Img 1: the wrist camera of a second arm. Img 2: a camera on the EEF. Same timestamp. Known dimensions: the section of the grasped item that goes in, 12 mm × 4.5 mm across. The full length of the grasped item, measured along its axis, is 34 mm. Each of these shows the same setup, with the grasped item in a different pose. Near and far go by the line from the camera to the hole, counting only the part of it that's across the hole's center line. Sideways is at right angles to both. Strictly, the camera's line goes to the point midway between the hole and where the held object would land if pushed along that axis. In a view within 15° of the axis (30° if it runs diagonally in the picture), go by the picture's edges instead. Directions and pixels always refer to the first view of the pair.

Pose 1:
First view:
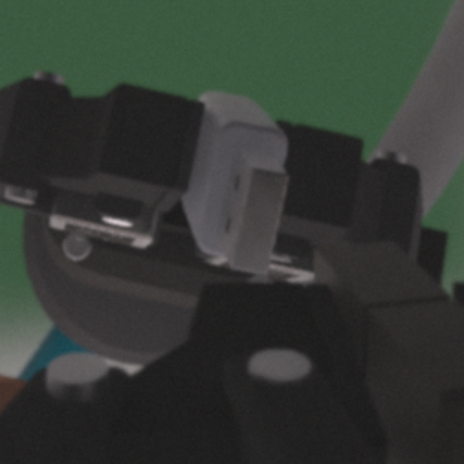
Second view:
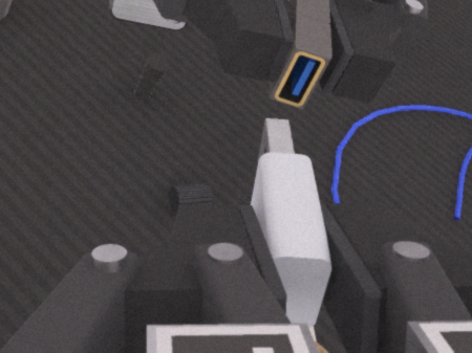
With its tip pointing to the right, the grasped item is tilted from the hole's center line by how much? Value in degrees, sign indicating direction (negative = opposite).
-3

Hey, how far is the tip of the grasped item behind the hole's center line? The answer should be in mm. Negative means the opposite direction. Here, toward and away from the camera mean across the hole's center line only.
-5.0

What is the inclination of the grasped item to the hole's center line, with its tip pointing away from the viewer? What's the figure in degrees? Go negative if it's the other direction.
-7

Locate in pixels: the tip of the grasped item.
[259, 221]

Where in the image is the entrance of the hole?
[350, 316]

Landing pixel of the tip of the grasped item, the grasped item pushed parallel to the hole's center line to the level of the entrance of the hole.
[313, 289]

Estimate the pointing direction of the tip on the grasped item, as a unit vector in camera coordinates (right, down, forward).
[0.09, 0.12, -0.99]

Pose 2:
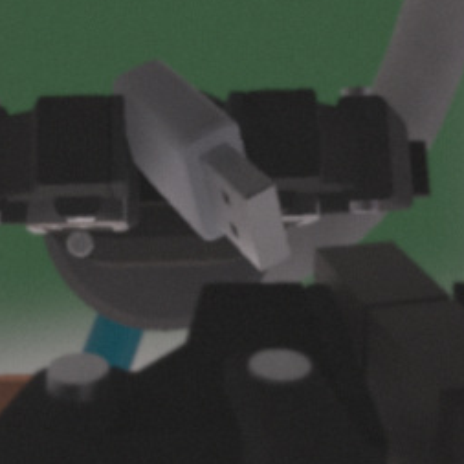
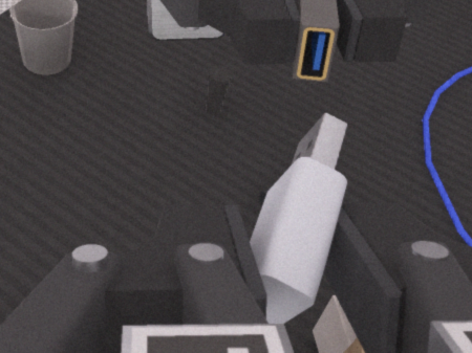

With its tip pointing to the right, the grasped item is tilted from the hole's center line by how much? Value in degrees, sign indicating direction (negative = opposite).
5

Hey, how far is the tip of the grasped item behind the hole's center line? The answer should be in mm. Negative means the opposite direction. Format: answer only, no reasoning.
1.3

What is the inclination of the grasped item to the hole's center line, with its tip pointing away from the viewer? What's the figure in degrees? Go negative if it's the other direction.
18

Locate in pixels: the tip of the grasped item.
[268, 229]

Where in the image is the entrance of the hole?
[350, 316]

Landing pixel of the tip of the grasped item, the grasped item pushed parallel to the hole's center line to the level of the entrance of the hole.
[350, 330]

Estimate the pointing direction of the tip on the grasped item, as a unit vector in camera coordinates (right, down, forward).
[0.44, 0.35, -0.82]

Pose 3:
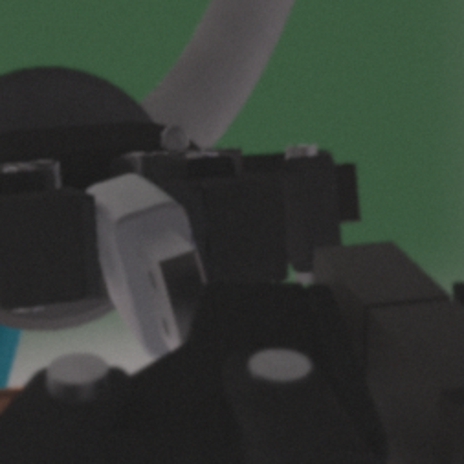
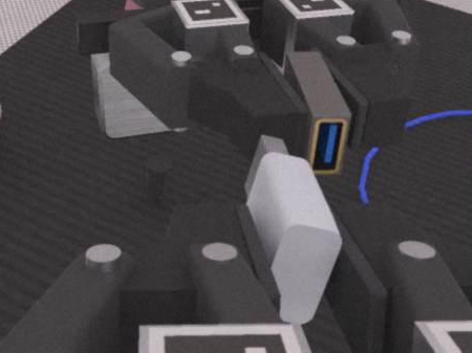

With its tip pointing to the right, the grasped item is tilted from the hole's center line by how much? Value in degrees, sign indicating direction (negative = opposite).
6

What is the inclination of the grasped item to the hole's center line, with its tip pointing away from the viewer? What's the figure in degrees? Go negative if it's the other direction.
-7

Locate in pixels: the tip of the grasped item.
[192, 311]

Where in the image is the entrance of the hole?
[350, 316]

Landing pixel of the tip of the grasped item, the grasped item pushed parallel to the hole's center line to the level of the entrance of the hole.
[207, 340]

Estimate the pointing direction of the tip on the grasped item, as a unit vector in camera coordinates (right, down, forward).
[0.22, 0.02, -0.97]

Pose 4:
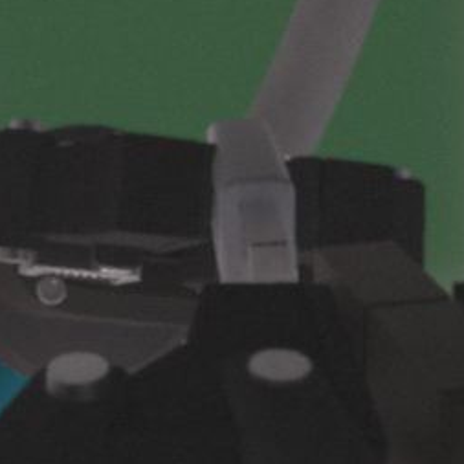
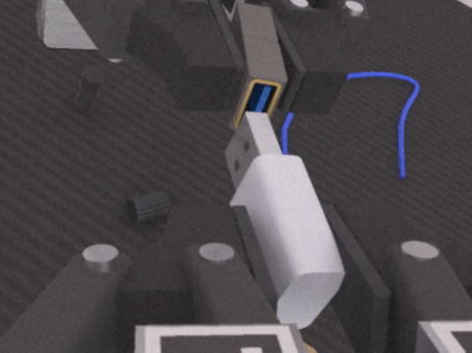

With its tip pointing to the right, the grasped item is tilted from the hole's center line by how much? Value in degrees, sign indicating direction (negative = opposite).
-10

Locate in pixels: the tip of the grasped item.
[271, 294]

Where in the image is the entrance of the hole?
[350, 316]

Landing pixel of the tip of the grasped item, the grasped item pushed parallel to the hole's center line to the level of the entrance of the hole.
[306, 343]

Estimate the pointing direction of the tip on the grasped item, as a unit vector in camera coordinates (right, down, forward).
[0.03, 0.24, -0.97]

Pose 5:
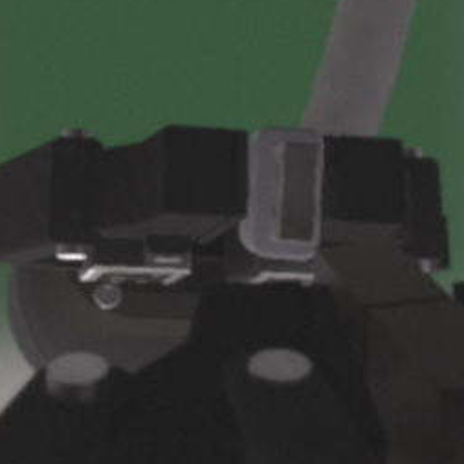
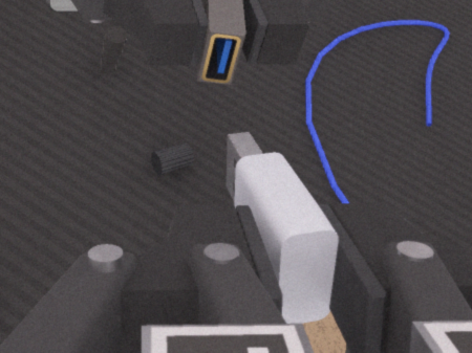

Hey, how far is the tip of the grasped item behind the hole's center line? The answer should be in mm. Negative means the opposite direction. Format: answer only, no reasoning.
-0.8

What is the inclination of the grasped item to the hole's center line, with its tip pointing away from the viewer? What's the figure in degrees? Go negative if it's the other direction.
-23

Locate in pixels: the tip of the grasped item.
[298, 192]

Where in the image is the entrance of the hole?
[350, 316]

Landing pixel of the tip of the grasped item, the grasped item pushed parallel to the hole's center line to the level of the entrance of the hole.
[381, 278]

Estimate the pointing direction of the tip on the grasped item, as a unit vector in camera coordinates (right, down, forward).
[0.00, -0.15, -0.99]
